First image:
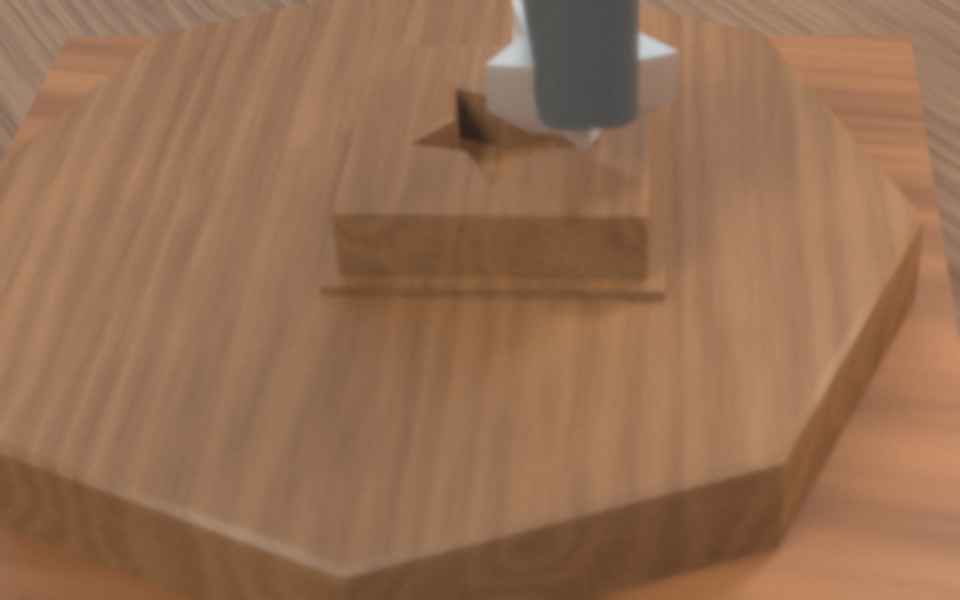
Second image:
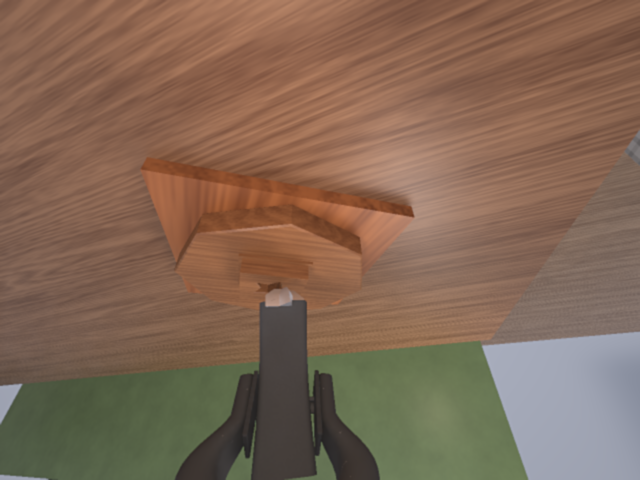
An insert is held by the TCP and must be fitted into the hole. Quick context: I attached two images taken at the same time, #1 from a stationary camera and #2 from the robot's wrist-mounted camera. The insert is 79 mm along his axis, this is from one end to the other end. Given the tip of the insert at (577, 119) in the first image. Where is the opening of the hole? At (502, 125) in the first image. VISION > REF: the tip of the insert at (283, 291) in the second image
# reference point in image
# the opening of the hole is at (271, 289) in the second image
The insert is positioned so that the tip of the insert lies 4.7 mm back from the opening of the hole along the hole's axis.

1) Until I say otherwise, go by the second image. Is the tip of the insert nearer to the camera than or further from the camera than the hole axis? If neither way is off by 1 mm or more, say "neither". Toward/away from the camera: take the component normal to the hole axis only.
nearer
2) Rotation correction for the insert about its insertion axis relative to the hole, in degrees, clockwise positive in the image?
+10
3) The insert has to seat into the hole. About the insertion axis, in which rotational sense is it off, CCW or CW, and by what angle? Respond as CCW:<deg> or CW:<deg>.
CCW:10
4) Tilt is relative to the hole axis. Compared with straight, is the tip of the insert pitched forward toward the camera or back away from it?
The tip is pitched back away from the camera.
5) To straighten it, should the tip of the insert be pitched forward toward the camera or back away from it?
The tip should be pitched forward toward the camera.
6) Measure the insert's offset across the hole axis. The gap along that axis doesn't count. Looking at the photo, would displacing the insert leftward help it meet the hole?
Yes
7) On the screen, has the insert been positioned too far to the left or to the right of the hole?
It has been positioned too far to the right.
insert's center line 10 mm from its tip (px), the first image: (578, 46)
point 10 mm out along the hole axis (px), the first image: (498, 52)
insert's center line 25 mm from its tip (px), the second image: (283, 336)
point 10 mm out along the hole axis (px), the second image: (270, 305)
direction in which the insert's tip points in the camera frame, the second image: [-0.08, -0.82, 0.56]
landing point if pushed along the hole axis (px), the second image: (283, 283)
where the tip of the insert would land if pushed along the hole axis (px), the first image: (578, 153)
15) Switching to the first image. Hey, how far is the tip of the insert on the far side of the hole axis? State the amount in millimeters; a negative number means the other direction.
-6.8
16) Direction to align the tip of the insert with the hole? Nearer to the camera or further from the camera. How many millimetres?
further, 6.8 mm
